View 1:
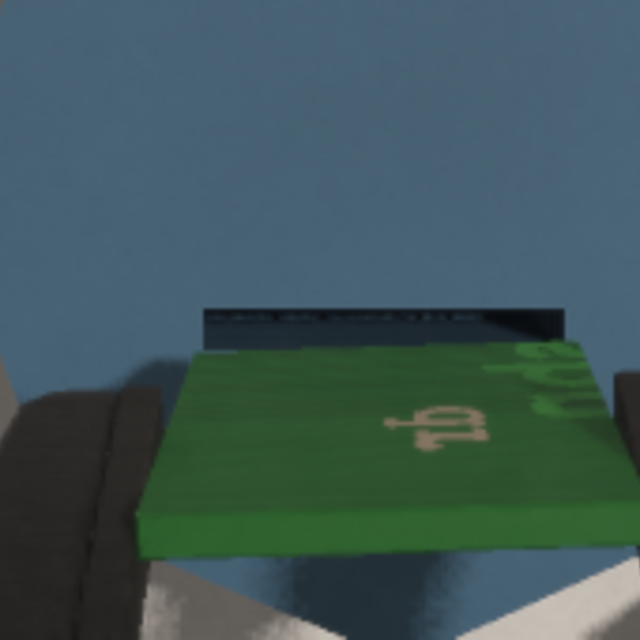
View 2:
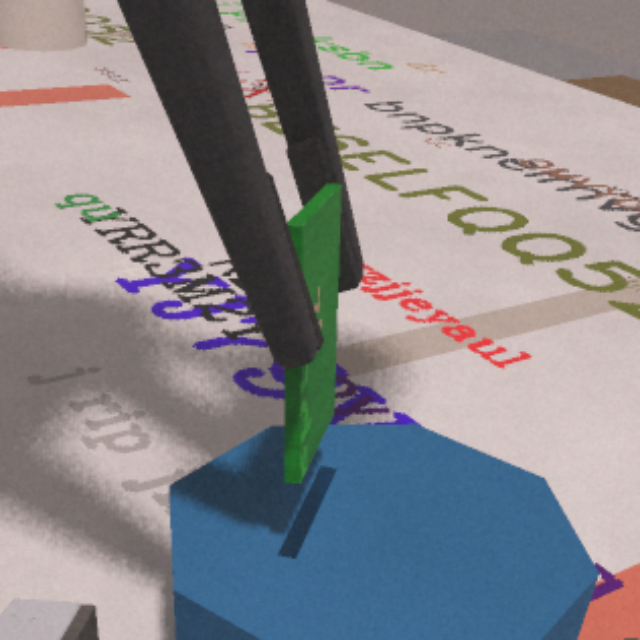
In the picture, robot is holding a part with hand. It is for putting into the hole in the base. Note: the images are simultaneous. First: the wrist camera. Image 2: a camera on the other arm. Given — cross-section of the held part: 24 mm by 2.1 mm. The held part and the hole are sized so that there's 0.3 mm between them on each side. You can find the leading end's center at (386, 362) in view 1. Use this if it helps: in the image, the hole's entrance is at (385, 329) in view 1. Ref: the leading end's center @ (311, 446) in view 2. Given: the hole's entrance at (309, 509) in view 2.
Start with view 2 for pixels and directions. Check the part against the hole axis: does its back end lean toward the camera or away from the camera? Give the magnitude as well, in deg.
away, 6.1°
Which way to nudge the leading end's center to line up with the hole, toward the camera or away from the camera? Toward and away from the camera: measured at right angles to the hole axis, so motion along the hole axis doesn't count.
toward
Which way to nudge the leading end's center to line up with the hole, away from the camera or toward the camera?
toward
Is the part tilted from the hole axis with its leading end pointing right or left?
right
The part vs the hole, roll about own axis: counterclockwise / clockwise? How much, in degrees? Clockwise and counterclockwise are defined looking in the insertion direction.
counterclockwise, 2.6°
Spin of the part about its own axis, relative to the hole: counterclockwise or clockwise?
counterclockwise
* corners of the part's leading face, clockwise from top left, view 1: (195, 351), (578, 340), (579, 374), (195, 385)
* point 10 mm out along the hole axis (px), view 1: (401, 354)
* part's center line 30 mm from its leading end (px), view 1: (392, 517)
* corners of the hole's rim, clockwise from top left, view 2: (320, 465), (337, 468), (295, 559), (277, 555)
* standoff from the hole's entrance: 10 mm
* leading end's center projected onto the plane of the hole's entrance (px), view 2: (307, 505)
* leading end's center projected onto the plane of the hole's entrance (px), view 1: (372, 337)
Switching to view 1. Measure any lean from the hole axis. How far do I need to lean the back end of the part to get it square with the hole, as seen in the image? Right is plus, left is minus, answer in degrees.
5.3°
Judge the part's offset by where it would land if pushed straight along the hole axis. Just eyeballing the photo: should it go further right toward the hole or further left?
It should go further right.
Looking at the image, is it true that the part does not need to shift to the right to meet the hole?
No
